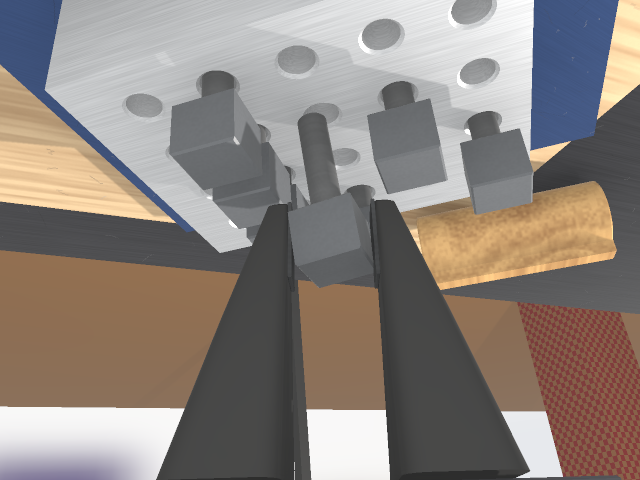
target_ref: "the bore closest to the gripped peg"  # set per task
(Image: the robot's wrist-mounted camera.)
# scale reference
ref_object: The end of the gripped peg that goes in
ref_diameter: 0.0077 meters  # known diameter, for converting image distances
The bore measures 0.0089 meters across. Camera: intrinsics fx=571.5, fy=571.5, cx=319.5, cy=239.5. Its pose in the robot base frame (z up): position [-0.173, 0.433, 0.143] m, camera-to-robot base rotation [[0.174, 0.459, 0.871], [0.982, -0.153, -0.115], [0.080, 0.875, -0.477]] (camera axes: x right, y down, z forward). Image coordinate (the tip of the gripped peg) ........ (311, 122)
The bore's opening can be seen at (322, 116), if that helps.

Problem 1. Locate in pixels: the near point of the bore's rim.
(321, 105)
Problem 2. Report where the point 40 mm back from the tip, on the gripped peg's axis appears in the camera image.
(336, 256)
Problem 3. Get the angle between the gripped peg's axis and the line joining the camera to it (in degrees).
50 degrees
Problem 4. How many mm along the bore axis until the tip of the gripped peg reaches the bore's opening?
1 mm
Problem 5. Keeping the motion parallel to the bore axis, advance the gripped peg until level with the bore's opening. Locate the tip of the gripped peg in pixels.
(311, 118)
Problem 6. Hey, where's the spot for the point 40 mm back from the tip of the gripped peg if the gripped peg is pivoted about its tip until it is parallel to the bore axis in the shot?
(324, 257)
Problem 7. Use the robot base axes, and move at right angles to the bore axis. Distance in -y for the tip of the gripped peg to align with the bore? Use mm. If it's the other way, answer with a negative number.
-3
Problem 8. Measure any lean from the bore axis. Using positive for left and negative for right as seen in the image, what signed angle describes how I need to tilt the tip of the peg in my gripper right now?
-4°
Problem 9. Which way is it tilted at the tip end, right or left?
left
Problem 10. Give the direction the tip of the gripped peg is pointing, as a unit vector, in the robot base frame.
[-0.01, -0.07, -1.00]
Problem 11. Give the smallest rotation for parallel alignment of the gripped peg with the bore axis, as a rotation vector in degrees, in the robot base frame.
[4, -1, 0]
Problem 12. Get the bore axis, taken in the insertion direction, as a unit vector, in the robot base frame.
[0.00, 0.00, -1.00]
